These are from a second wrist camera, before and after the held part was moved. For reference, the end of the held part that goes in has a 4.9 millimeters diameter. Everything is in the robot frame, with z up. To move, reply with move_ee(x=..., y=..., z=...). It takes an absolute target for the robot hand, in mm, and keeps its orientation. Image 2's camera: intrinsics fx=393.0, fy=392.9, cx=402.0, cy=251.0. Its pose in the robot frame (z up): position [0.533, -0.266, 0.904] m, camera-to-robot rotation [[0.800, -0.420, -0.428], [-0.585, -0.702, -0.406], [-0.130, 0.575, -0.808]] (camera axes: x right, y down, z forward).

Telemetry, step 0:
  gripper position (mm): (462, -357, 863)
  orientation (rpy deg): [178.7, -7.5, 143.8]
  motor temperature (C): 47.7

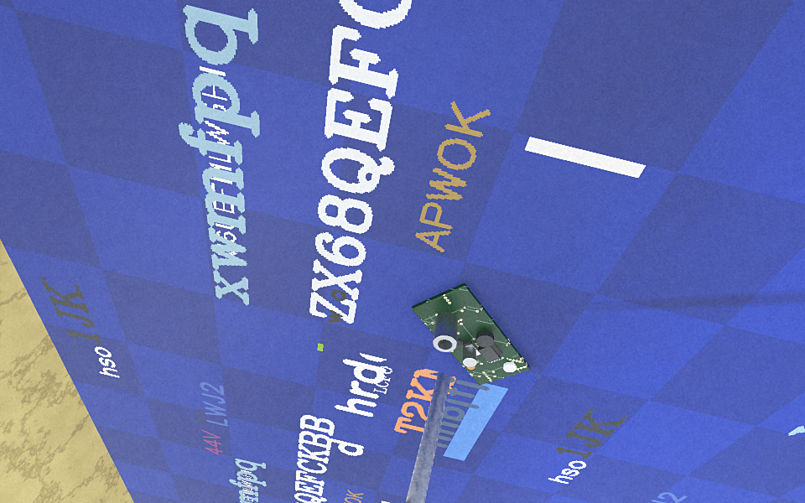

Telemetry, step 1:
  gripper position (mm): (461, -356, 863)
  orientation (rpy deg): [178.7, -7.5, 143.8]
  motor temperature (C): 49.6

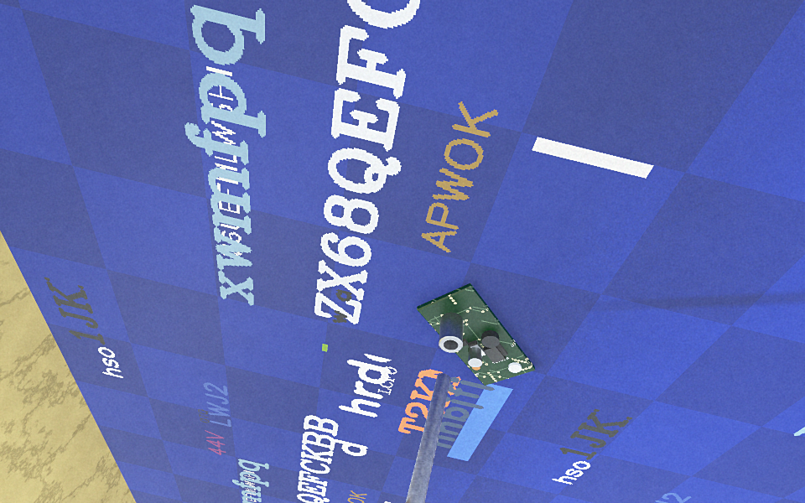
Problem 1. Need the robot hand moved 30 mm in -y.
move_ee(x=461, y=-386, z=863)

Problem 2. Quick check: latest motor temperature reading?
49.6 C

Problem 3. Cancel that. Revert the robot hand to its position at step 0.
move_ee(x=462, y=-357, z=863)
